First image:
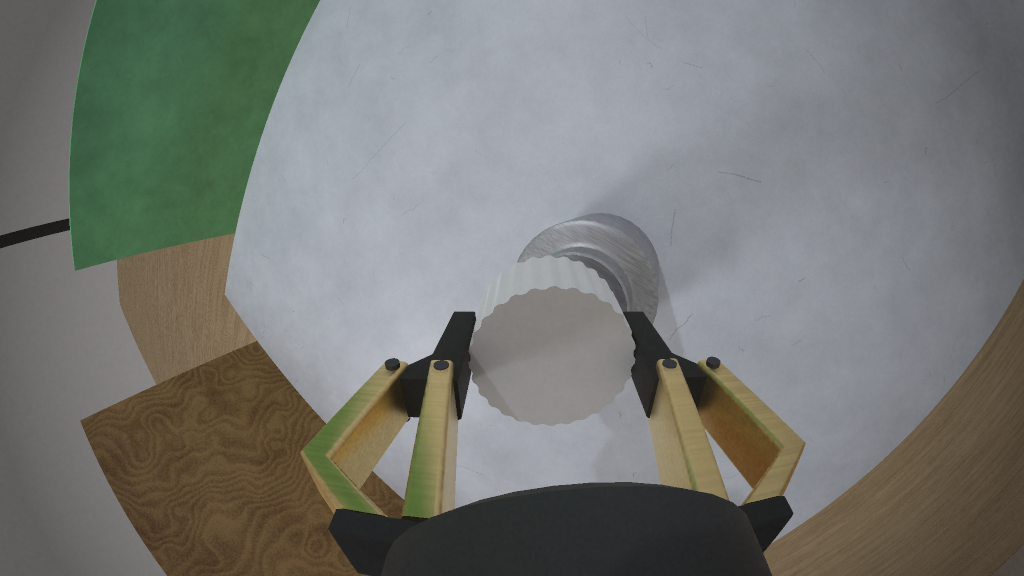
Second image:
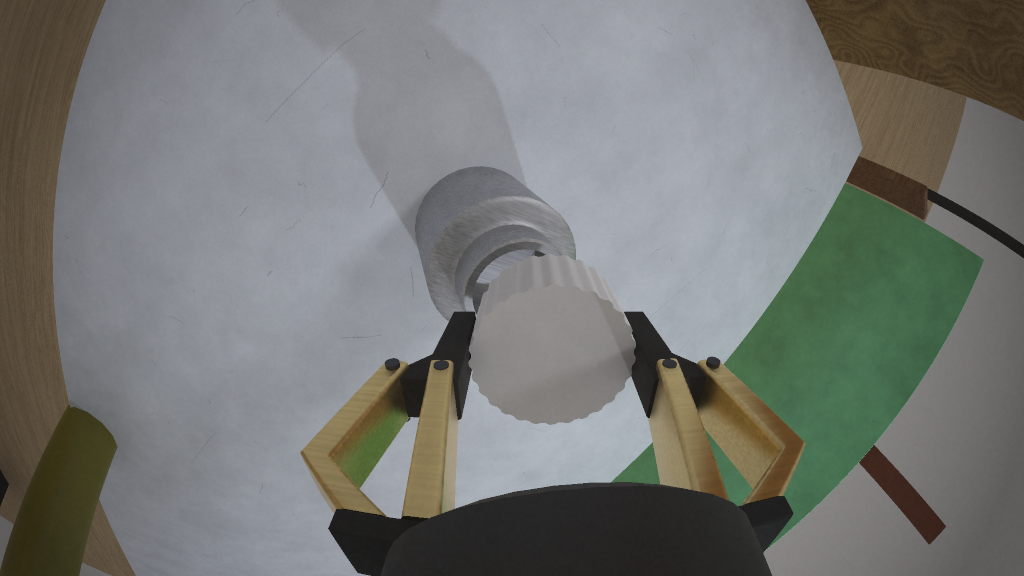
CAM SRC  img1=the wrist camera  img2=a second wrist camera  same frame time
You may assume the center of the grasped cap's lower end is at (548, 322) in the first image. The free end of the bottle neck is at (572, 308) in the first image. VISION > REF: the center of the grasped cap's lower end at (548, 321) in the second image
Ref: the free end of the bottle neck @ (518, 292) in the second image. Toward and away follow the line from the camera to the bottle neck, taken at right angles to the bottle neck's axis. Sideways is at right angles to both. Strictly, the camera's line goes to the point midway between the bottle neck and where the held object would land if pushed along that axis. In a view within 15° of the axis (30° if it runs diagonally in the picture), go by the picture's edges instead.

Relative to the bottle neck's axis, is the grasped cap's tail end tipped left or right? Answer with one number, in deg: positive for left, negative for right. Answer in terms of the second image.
13
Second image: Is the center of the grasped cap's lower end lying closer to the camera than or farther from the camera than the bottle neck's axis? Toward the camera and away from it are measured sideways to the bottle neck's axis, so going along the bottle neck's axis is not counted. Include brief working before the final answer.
The second image: leading end at (548, 321), bottle neck at (518, 292)
The first image: leading end at (548, 322), bottle neck at (572, 308)
Let g be the gap along the axis, d the offset away from the second image's camera, and s the offset to the right in the second image
s ≈ 3.9 mm
In the second image it looks 16.2 mm out along the axis: 0.6 g + 0.8 d - 0.02 s = 16.2
In the first image it looks 10.6 mm out along the axis: 0.37 g - 0.44 d + 0.82 s = 10.6
Solving: g = 23.4 mm, d = 2.8 mm
Answer: Farther
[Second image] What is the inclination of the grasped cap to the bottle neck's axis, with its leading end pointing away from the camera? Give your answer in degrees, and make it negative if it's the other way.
17
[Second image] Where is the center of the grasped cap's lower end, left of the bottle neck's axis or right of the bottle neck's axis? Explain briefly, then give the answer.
Leading end at (548, 321), bottle neck at (518, 292)
Gap along the axis ≈ 23.5 mm
Pushed straight on, it lands at (528, 292)
Its miss has a component of 8.6 px right
Scale that way ≈ 2.24 px/mm
Offset = 8.6 / 2.24 = 3.8 mm
Answer: Right
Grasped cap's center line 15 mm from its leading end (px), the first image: (550, 342)
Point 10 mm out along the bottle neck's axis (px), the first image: (567, 315)
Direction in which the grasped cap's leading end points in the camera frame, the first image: [0.03, -0.39, 0.92]
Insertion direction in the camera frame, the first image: [0.37, -0.24, 0.90]
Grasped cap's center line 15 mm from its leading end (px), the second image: (550, 340)
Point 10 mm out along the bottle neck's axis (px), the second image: (526, 304)
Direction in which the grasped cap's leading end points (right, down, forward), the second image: [0.03, -0.39, 0.92]
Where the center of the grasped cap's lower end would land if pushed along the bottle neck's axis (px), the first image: (563, 306)
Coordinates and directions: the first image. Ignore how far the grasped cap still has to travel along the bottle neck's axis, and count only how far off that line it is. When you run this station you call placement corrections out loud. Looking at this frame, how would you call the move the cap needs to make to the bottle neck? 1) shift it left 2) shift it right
2
